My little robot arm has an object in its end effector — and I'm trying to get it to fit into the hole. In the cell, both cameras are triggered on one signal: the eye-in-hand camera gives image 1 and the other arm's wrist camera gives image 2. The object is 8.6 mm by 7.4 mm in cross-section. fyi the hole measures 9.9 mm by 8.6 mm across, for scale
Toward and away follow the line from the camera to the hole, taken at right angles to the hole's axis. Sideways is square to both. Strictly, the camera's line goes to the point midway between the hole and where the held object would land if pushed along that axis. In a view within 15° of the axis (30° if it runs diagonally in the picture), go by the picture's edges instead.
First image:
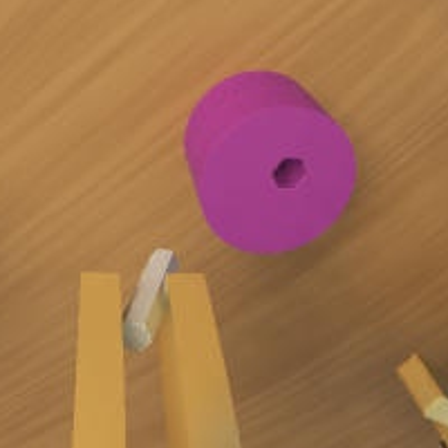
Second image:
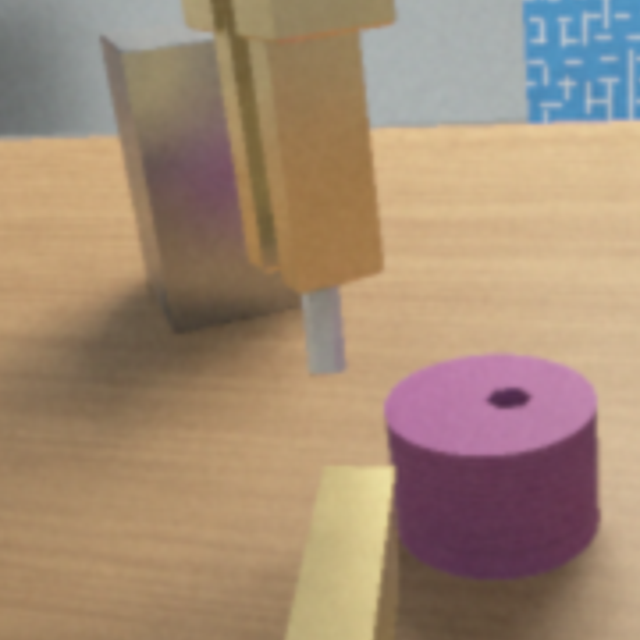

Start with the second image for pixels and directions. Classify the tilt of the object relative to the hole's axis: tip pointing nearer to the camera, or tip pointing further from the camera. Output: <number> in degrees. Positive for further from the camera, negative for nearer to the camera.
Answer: -20
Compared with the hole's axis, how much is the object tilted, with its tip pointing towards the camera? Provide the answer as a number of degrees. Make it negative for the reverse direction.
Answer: 20
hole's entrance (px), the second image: [508, 398]
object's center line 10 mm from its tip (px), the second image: [323, 328]
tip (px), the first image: [164, 261]
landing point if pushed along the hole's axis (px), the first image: [163, 256]
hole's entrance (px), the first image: [290, 173]
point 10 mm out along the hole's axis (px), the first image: [302, 193]
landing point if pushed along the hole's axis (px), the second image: [329, 382]
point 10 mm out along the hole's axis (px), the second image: [506, 354]
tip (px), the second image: [327, 372]
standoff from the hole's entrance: 2.4 mm
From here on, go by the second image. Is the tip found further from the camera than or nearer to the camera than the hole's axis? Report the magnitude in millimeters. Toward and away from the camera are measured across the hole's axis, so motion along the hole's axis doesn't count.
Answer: 15.3 mm further
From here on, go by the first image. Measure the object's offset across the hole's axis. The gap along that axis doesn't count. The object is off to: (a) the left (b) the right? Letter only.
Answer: a
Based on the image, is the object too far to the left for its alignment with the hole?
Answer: Yes
